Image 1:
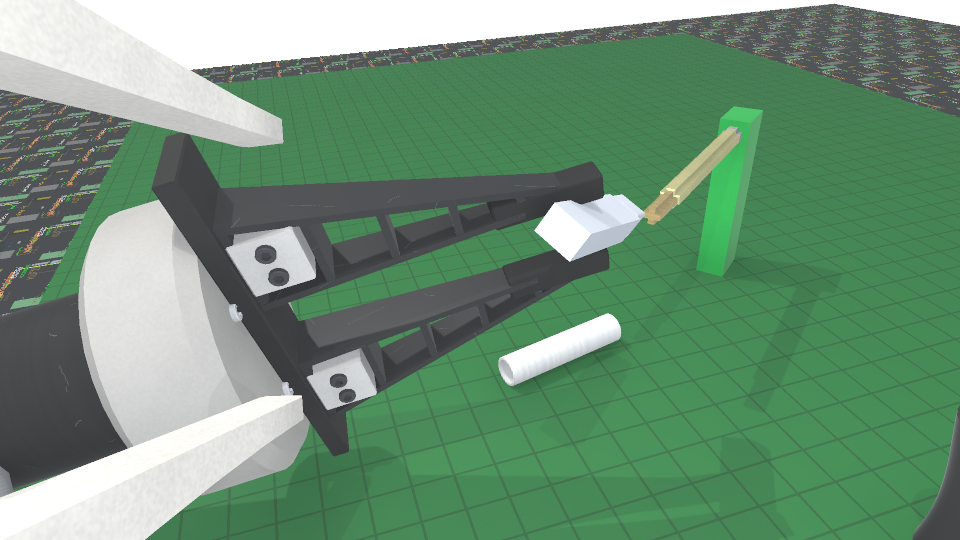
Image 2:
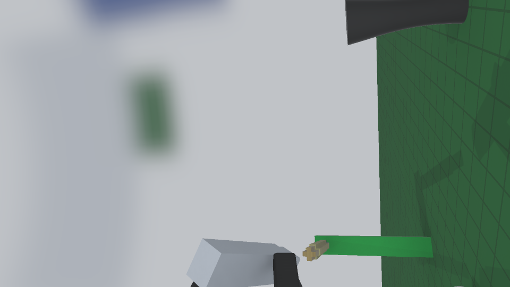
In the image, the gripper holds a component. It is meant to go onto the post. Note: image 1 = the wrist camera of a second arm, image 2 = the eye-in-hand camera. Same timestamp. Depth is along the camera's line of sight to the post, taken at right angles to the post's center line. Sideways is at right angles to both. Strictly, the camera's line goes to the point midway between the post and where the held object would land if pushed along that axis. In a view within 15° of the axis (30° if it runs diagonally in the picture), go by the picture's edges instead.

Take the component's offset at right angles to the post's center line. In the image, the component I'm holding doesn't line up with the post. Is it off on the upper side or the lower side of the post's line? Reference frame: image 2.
lower
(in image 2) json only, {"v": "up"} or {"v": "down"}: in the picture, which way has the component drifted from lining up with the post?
{"v": "down"}
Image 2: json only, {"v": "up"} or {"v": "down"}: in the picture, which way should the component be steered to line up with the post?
{"v": "up"}
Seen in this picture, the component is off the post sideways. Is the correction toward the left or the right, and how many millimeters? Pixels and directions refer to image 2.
Toward the right, 7.8 mm
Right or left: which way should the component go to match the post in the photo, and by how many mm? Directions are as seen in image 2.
Right, 7.8 mm
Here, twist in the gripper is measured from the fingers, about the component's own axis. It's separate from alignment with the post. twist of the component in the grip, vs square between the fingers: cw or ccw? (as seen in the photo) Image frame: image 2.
cw
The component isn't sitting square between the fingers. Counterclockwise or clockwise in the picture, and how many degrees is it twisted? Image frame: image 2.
Clockwise, 29.8°
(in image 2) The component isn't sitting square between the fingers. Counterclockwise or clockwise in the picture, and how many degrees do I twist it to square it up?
Counterclockwise, 29.8°
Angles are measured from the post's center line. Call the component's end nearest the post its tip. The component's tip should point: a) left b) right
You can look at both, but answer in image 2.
a
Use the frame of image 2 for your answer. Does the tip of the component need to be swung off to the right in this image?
No.
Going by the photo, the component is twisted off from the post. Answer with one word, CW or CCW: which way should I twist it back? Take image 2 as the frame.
CCW
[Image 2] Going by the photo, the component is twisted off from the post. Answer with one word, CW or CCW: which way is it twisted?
CW
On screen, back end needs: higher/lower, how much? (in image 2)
Lower, 4.0°
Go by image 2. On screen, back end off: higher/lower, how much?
Higher, 4.0°
